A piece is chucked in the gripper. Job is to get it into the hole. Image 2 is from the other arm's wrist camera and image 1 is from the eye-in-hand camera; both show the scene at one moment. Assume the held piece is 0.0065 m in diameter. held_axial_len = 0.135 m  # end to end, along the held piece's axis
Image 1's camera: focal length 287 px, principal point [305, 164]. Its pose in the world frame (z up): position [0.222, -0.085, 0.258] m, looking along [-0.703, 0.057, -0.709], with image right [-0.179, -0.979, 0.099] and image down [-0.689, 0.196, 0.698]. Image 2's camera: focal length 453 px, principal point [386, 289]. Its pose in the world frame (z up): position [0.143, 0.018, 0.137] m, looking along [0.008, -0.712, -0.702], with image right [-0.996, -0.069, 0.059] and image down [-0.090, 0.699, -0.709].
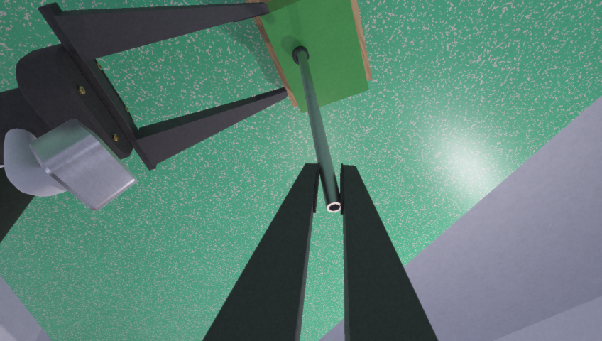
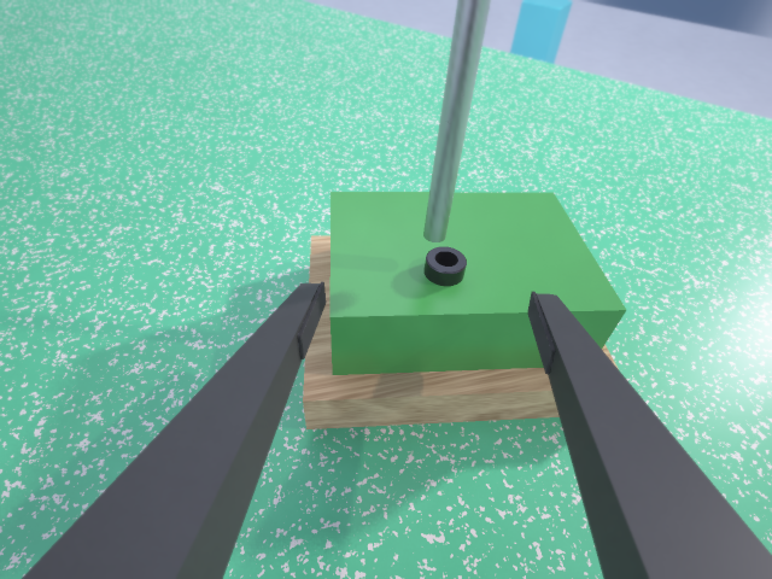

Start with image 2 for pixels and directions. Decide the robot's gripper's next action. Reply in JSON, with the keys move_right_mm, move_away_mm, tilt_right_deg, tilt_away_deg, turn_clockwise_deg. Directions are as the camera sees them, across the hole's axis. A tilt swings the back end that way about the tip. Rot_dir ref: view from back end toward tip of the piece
{"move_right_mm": 4.7, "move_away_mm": -0.4, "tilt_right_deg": 0, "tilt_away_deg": 0, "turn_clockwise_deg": 0}
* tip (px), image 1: [301, 55]
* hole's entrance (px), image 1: [300, 57]
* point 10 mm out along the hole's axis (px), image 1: [302, 63]
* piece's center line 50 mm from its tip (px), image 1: [309, 91]
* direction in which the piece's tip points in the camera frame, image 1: [-0.10, -0.70, 0.71]
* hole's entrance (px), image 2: [446, 258]
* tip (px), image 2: [434, 235]
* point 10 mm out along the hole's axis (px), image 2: [452, 231]
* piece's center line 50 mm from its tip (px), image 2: [466, 46]
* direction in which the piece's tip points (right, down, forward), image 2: [-0.06, 0.71, 0.70]
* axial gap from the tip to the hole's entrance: 7.4 mm
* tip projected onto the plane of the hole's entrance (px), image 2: [431, 255]
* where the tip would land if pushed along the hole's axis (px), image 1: [301, 50]
